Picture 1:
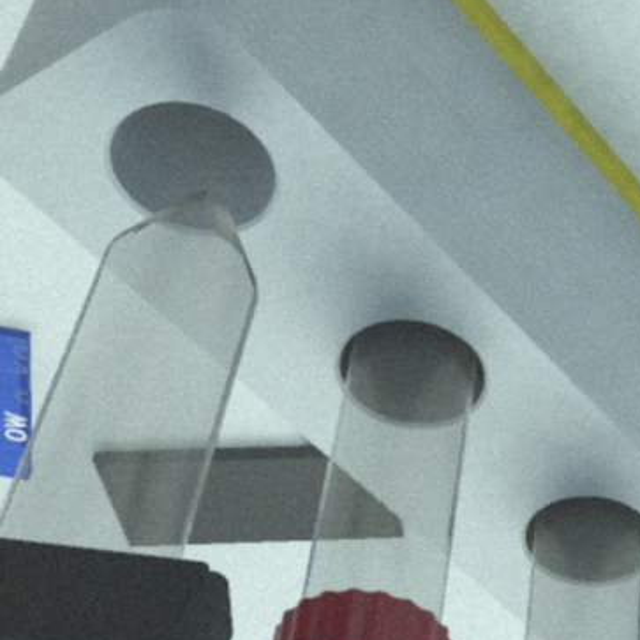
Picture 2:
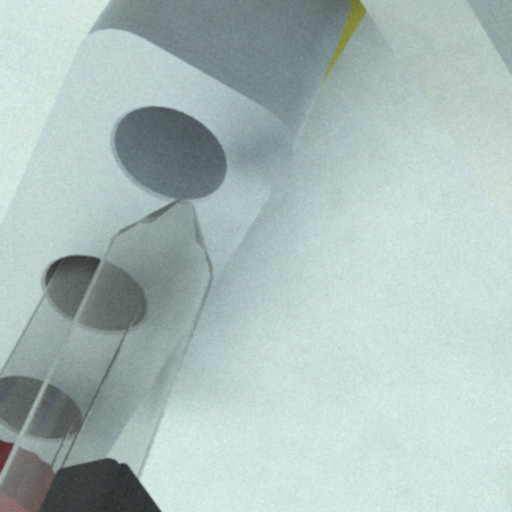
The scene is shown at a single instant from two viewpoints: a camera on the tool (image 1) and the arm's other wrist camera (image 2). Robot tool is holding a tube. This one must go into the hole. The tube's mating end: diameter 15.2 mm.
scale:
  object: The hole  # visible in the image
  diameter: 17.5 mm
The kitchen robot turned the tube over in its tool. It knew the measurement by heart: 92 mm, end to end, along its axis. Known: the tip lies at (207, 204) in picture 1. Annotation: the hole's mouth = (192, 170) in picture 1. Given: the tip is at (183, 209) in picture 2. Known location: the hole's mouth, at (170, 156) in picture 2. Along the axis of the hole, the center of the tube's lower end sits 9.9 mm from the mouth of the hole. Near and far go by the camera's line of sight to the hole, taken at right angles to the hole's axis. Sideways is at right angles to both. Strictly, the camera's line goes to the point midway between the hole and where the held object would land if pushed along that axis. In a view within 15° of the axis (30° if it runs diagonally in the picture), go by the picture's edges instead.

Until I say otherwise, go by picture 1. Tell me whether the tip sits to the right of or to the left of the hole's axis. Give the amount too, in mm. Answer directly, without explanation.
2.5 mm right
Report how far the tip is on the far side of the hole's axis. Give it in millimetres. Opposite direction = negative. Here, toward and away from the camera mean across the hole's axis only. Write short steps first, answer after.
Picture 1: tip at (207, 204), hole at (192, 170)
Picture 2: tip at (183, 209), hole at (170, 156)
Let g be the gap along the axis, d the offset away from picture 1's camera, and s the offset to the right in picture 1
s ≈ 2.5 mm
In picture 1 it looks 2.9 mm out along the axis: 0.64 g + 0.77 d - 0.01 s = 2.9
In picture 2 it looks 5.2 mm across the axis (right is positive): -0.85 d + 0.53 s = 5.2
Solving: g = 10.1 mm, d = -4.6 mm
Final answer: -4.6
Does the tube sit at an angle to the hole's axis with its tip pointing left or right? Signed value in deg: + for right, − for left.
1
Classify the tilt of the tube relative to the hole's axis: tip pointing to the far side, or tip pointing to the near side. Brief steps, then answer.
Tip at (207, 204)
30 mm back along its center line: (143, 389)
If it were straight, that would be at (146, 402)
The difference has a component of 10.9 px to the near side
At about 7.31 px/mm, that's 10.9 / 7.31 = 1.5 mm
Its tail end leans asin(1.5 / 30) = 3° that way, so its tip points to the far side
Final answer: Far side
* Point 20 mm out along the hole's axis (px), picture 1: (154, 289)
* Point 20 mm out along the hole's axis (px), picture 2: (129, 235)
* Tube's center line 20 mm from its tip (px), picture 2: (149, 292)
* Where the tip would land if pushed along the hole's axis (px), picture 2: (201, 171)
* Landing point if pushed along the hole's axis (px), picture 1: (225, 147)
